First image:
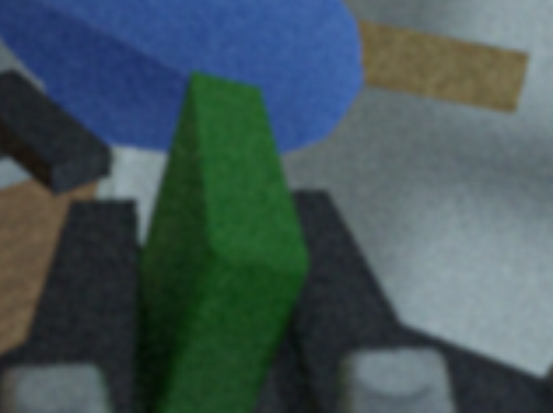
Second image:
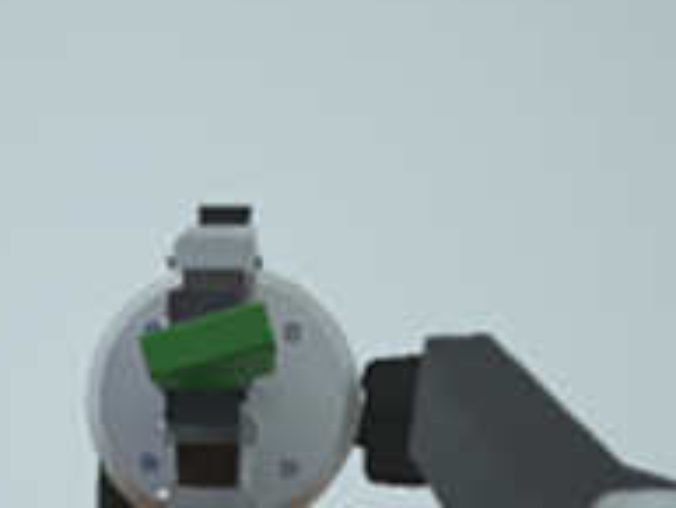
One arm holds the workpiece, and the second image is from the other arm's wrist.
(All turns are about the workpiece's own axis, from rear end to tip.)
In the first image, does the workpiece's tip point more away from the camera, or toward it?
away
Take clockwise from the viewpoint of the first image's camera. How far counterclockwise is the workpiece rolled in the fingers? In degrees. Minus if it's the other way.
-17
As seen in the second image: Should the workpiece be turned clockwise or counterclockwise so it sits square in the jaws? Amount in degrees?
clockwise, 17°
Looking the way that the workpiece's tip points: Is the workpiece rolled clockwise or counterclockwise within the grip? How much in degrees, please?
clockwise, 17°
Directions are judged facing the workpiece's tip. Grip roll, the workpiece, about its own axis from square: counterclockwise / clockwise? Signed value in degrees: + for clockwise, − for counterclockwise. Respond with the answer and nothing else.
-17
